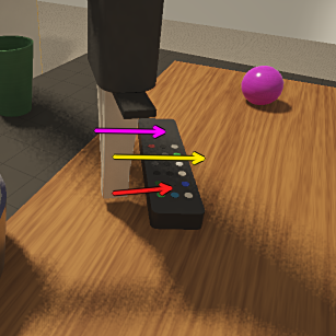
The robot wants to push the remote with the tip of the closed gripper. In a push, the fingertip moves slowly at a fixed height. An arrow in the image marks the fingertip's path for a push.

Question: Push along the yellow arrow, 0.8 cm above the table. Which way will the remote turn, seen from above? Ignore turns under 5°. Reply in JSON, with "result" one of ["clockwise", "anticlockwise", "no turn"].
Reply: {"result": "clockwise"}
